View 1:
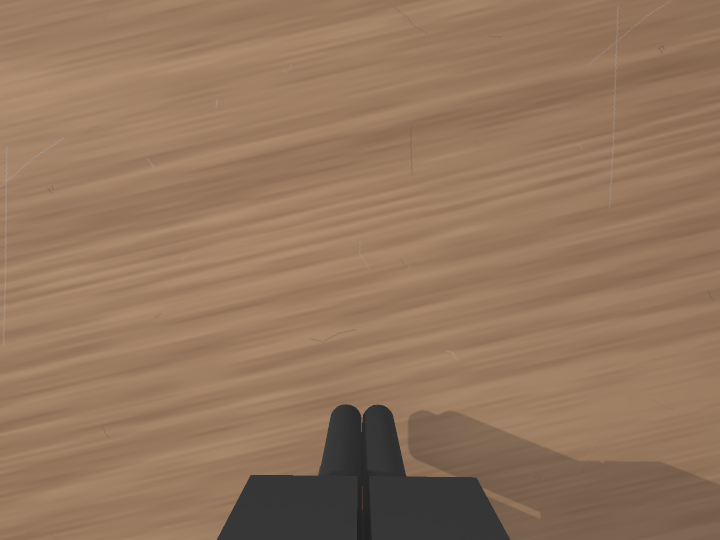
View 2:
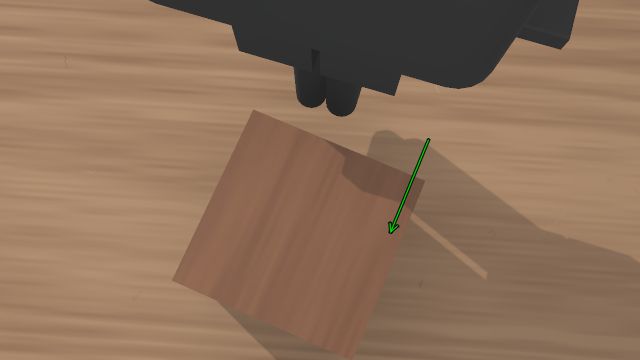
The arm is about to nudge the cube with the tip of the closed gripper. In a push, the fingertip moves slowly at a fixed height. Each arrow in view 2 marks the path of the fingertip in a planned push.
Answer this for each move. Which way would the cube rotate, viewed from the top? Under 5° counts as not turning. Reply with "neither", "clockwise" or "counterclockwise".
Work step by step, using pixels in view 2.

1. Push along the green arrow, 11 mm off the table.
Center of mass: [303, 241]
Path: [428, 139] to [390, 231]
Looking along the push, its line passes 25 mm left of the center of mass.
Pushing on the left turns it clockwise.
Answer: clockwise
